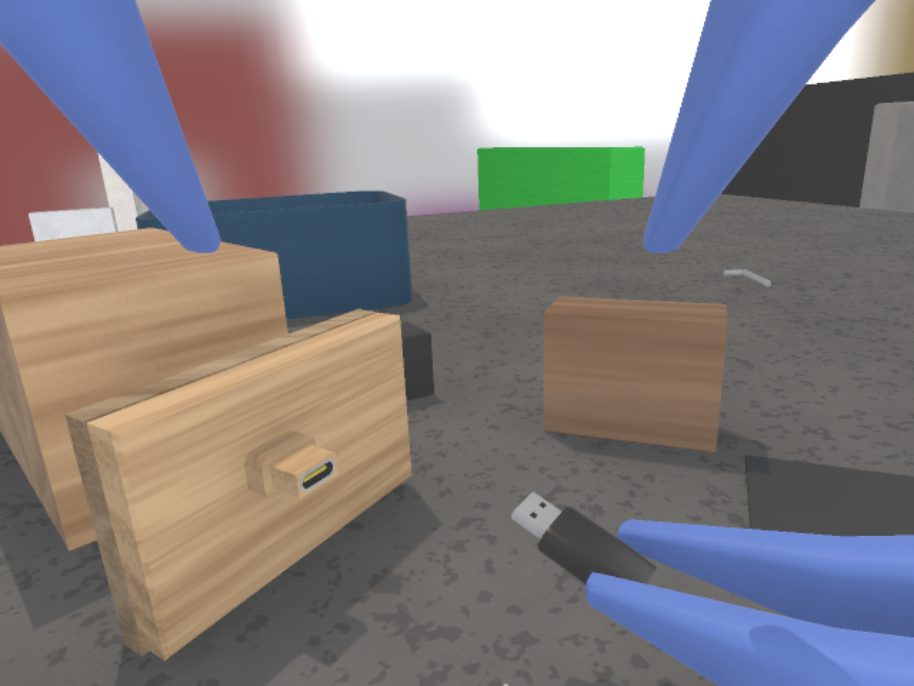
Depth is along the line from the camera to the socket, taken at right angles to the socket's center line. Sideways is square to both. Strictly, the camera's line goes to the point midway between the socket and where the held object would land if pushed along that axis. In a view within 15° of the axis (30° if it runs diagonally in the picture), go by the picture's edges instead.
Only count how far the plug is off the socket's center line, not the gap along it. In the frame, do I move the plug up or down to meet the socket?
down
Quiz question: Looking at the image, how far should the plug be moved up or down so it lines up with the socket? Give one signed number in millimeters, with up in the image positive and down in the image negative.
-6.6 mm
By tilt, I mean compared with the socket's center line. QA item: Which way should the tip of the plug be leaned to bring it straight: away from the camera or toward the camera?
The tip should be leaned 13° away from the camera.
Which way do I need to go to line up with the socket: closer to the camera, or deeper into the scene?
Closer to the camera.
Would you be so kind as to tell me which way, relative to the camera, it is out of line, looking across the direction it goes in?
Away from the camera
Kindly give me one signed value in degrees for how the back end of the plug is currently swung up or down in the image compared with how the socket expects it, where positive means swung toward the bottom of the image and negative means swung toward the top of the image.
+18°
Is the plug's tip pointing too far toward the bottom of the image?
No
